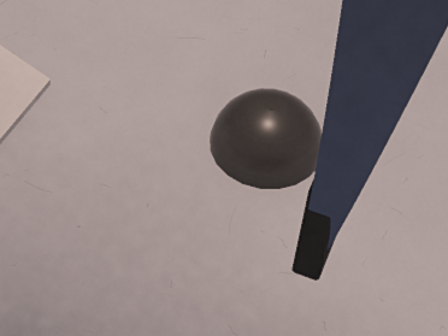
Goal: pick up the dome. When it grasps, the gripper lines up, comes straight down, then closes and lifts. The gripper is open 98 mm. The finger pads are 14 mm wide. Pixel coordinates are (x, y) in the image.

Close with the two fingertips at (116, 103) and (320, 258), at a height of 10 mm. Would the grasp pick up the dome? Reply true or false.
false
